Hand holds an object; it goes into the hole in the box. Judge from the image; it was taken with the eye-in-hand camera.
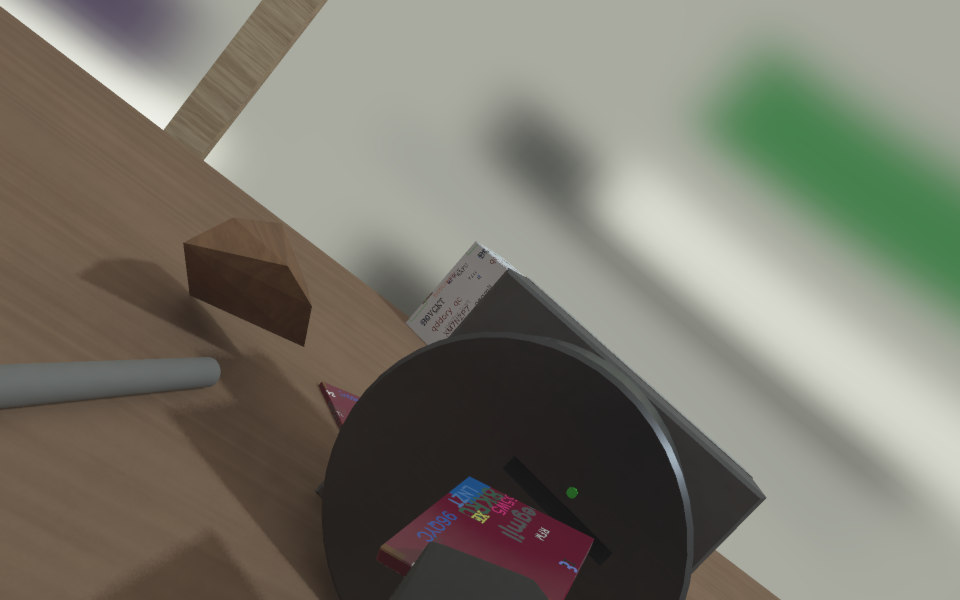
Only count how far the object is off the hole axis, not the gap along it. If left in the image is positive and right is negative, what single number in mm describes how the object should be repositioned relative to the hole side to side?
-3 mm

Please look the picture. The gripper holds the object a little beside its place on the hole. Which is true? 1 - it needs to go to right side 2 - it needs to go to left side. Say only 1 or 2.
1

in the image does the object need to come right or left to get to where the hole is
right

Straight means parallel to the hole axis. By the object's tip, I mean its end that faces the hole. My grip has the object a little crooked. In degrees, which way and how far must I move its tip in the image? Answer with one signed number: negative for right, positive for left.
7°

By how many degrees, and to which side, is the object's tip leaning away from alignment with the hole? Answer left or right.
7 degrees, right

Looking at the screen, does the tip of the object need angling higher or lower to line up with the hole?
Lower

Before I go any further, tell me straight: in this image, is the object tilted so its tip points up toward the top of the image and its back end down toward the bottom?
Yes

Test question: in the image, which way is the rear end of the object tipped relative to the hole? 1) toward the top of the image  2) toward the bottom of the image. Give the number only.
2

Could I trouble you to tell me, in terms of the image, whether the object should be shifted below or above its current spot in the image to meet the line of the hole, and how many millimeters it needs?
Below, 3 mm

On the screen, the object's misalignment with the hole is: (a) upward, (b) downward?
(a) upward

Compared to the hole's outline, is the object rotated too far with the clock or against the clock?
against

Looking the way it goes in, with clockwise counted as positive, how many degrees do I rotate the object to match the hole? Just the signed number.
+21
